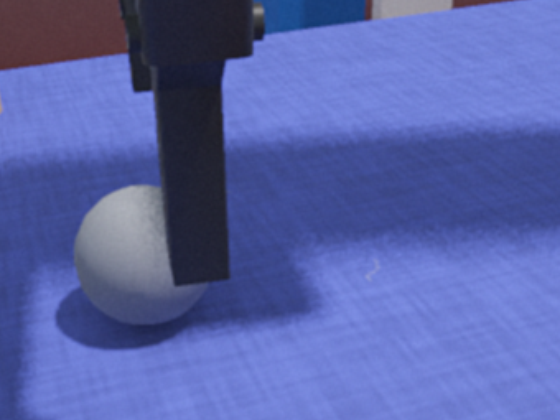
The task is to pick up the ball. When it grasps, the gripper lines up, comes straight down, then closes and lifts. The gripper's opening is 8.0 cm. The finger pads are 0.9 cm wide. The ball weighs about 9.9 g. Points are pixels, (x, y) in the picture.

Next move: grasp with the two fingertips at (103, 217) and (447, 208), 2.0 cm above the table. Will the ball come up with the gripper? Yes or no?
No
